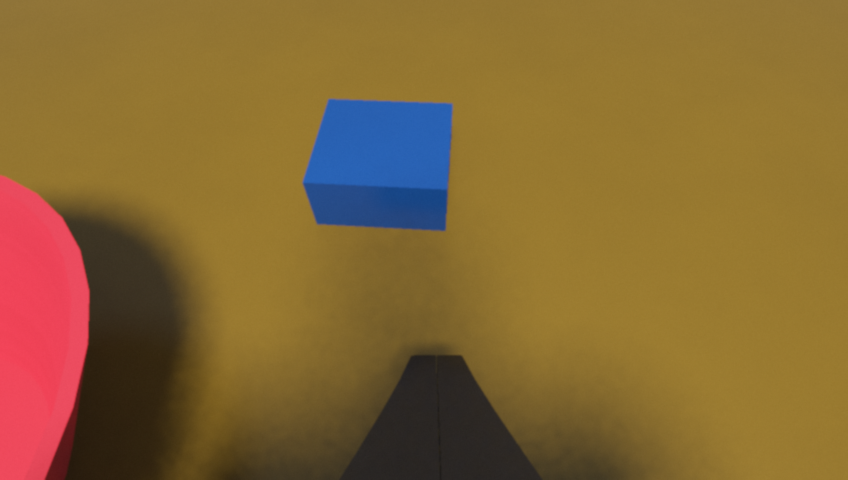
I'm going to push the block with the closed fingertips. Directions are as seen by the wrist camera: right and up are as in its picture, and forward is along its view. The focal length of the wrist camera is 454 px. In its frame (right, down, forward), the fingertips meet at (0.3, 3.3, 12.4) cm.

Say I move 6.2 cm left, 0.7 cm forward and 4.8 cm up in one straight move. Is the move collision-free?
Yes.

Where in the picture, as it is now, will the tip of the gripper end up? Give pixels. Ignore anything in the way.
(222, 190)
